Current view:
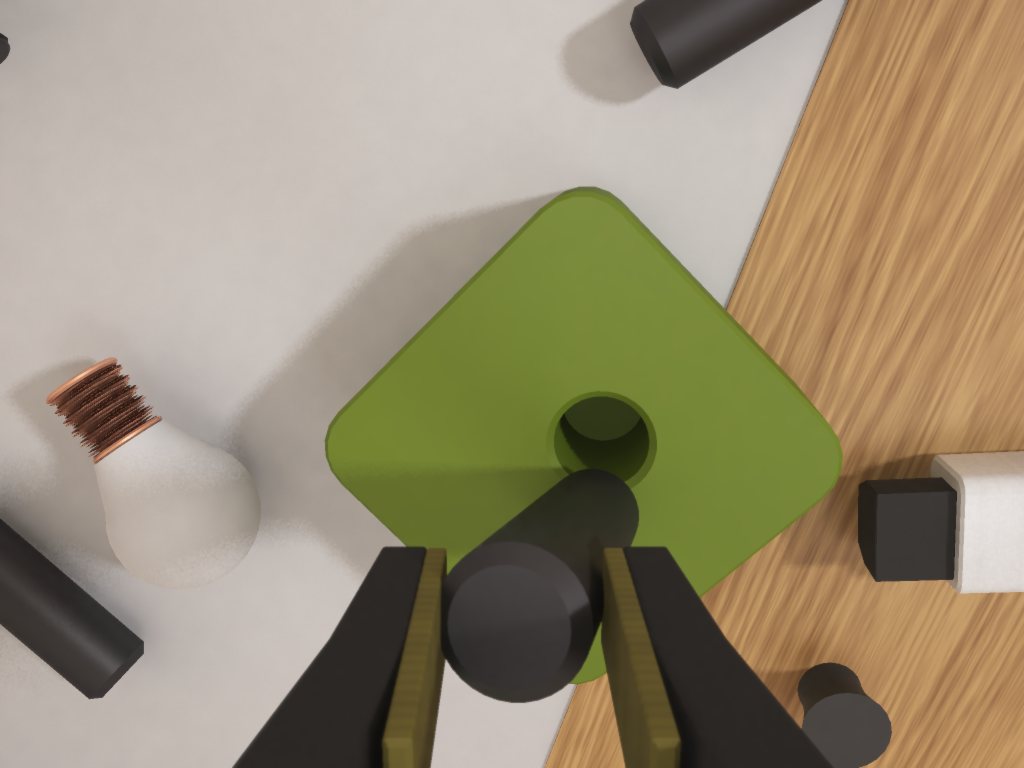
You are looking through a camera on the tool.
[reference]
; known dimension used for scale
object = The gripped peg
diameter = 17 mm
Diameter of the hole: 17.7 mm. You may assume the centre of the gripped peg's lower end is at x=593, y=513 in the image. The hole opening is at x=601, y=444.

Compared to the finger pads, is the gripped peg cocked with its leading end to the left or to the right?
Right

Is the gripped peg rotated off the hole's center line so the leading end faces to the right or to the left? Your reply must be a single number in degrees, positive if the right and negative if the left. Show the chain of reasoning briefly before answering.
Leading end at x=593, y=513
50 mm back along its center line: x=549, y=573
If it were straight, that would be at x=586, y=659
The difference has a component of 40.8 px to the left
At about 7.67 px/mm, that's 40.8 / 7.67 = 5.3 mm
Its back end leans asin(5.3 / 50) = 6° that way, so its leading end points to the right
Answer: 6

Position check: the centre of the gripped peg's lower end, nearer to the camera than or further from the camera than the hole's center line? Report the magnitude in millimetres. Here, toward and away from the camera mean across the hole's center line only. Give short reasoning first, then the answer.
Leading end at x=593, y=513, hole at x=601, y=444
Gap along the axis ≈ 2.7 mm
Pushed straight in, it lands at x=594, y=507
Its miss has a component of 63.5 px further from the camera
Scale that way ≈ 5.07 px/mm
Offset = 63.5 / 5.07 = 12.5 mm
Answer: Further, 12.5 mm

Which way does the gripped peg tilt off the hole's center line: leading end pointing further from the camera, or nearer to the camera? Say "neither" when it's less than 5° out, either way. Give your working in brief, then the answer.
Leading end at x=593, y=513
50 mm back along its center line: x=549, y=573
If it were straight, that would be at x=586, y=659
The difference has a component of 77.7 px nearer to the camera
At about 6.92 px/mm, that's 77.7 / 6.92 = 11.2 mm
Its back end leans asin(11.2 / 50) = 13° that way, so its leading end points further from the camera
Answer: Further

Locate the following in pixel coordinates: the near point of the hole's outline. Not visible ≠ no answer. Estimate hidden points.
x=603, y=398

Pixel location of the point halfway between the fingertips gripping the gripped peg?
x=524, y=595

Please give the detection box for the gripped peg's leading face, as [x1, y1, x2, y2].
[559, 478, 628, 548]
